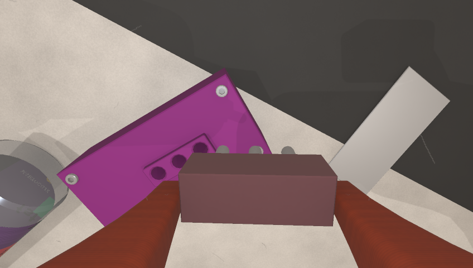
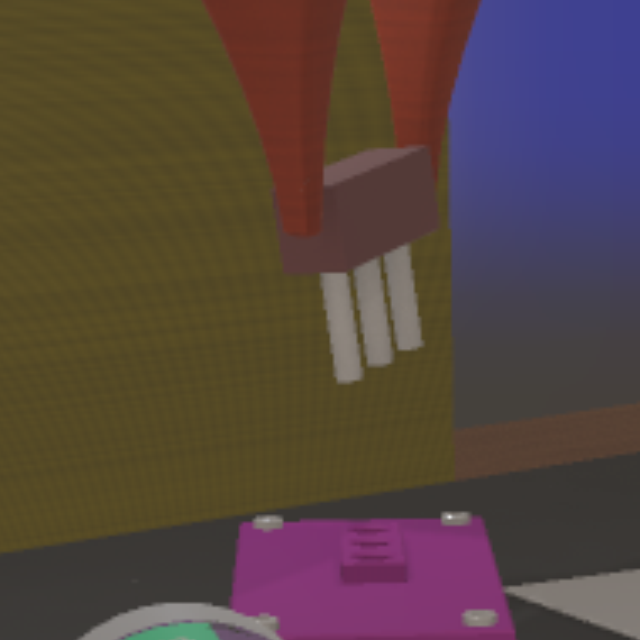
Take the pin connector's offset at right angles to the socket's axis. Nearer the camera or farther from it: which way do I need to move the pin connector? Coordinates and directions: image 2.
Nearer the camera.
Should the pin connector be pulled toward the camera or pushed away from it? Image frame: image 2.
pulled
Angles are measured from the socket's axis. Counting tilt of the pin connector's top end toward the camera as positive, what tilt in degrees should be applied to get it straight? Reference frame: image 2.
-4.0°
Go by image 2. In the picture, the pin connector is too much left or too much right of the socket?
Too much right
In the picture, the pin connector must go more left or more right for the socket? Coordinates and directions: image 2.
More left
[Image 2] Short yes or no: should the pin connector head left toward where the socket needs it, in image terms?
Yes
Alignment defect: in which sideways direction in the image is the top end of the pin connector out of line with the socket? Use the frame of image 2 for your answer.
Left
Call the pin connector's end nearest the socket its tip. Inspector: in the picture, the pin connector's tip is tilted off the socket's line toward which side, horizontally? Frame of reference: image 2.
Right
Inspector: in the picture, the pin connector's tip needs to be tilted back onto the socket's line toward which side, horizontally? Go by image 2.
Left
